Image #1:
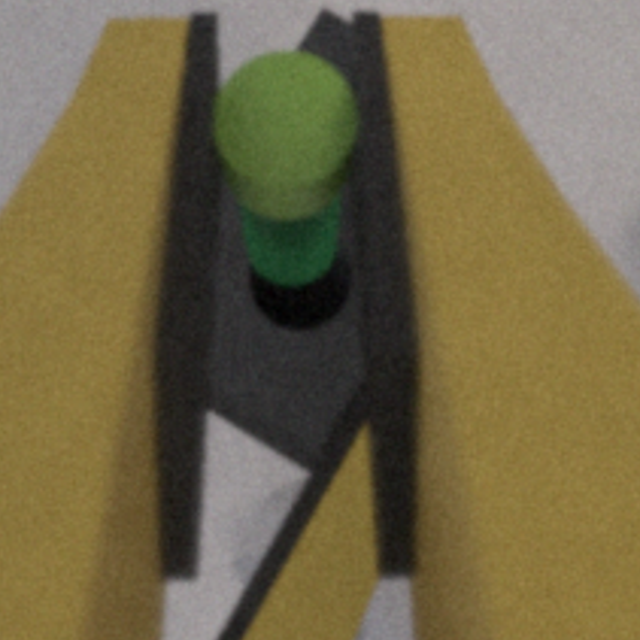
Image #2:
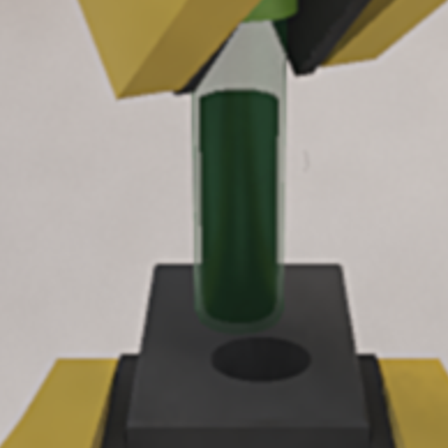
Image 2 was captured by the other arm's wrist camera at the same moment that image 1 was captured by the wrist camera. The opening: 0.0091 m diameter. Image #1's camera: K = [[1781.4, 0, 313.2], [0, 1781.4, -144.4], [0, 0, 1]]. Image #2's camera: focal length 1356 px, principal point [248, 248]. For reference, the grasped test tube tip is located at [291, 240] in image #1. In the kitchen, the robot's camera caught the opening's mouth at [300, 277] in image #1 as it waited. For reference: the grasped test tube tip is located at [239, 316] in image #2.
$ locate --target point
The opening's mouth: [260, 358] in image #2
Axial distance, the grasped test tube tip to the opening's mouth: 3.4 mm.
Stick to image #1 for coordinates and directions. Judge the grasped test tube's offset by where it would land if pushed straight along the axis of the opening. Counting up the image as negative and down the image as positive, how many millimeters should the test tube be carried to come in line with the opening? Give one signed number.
+2.4 mm
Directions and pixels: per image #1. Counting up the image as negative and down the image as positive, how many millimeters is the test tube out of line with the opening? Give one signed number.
-2.4 mm
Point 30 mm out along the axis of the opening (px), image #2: [262, 29]
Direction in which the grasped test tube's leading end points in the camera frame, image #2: [0.00, 0.92, 0.40]
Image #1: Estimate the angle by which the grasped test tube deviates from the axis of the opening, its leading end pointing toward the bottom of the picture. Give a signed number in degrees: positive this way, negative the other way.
-1
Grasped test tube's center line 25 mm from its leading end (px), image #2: [238, 45]
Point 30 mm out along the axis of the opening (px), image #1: [302, 182]
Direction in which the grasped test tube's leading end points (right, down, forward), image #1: [0.00, 0.42, 0.91]
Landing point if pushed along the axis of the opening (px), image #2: [239, 350]
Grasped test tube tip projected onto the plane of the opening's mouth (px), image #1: [291, 249]
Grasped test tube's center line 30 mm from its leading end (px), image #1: [286, 144]
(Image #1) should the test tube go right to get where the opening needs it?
yes
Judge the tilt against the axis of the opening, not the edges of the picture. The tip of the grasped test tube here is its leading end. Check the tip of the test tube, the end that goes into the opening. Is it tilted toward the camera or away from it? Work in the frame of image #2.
Away from it
